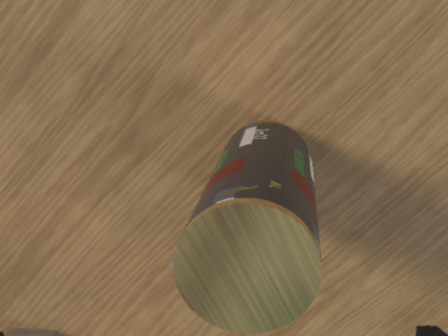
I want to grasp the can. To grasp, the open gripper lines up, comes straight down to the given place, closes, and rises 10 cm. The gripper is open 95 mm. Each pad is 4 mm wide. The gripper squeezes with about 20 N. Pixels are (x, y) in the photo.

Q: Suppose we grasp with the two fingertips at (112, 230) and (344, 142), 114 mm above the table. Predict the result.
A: It slips out as the fingers close.
